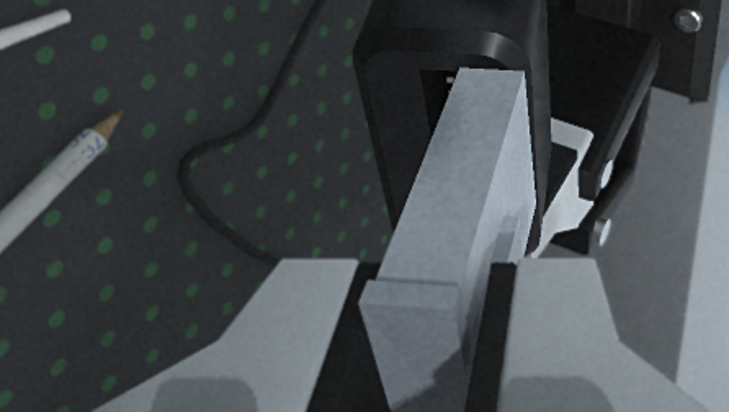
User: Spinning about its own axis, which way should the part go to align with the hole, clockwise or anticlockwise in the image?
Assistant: It should go clockwise.
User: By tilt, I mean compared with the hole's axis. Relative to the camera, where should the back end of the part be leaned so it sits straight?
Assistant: Away from the camera
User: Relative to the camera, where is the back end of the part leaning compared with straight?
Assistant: Toward the camera
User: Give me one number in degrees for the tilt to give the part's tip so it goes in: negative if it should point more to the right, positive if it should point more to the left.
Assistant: +5°
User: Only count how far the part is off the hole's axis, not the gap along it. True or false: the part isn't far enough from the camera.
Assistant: True
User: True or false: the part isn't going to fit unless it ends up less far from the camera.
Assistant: False
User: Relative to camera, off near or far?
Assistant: Near
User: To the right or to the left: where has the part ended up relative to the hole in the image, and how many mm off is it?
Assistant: To the right, 4 mm
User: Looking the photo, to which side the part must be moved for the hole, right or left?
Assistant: Left
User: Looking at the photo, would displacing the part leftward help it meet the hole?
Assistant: Yes
